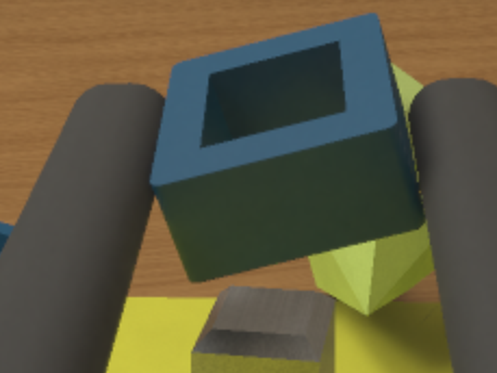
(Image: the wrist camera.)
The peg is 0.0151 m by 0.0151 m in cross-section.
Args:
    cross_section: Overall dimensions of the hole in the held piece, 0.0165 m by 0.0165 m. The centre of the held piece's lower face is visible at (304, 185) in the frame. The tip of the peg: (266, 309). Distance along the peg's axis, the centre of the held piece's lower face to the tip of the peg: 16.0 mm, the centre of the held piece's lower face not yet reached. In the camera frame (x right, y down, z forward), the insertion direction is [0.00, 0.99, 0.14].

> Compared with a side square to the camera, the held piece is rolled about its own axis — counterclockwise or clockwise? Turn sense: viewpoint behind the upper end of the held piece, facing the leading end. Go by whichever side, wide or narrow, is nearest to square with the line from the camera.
Clockwise
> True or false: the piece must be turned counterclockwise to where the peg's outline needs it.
False
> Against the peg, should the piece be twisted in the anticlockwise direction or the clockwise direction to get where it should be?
clockwise
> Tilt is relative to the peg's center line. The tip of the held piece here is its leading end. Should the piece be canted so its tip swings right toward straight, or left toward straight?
Left
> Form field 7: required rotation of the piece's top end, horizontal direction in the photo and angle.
Right, 16°
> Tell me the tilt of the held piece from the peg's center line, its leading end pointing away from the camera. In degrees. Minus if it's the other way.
14
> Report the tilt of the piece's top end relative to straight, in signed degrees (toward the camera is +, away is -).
+14°
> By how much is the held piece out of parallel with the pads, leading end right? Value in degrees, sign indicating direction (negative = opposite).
14
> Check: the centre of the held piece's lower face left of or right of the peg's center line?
Right
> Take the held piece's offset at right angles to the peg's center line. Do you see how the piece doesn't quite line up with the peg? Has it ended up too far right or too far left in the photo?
It's ended up too far right.
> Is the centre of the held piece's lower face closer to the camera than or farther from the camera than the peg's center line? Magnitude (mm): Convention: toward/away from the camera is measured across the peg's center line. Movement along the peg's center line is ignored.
Closer, 0.7 mm
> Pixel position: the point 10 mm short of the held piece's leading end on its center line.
(281, 115)
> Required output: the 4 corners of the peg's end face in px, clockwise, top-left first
(231, 285), (317, 291), (304, 335), (211, 328)
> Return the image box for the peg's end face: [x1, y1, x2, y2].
[211, 285, 317, 335]
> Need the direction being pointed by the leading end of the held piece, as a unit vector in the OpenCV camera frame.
[0.26, 0.90, 0.36]
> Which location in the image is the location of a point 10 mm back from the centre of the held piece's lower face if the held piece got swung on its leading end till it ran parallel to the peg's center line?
(304, 104)
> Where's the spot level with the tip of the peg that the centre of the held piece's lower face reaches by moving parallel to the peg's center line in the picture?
(304, 311)
